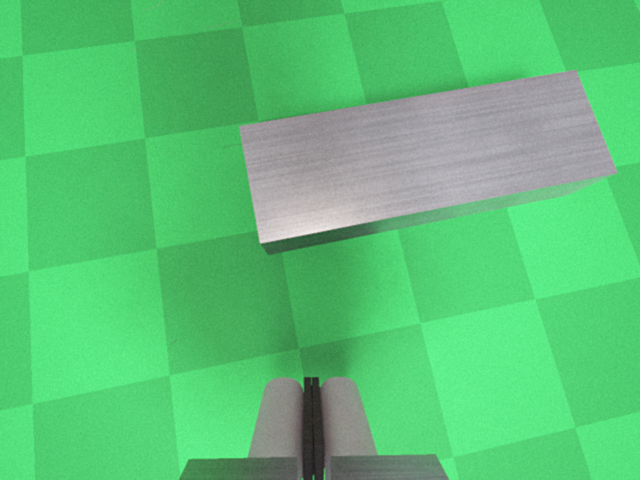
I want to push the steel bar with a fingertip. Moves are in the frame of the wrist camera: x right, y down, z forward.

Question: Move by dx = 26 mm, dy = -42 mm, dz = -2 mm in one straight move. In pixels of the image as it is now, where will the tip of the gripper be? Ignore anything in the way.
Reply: [394, 263]

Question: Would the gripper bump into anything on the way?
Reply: No.
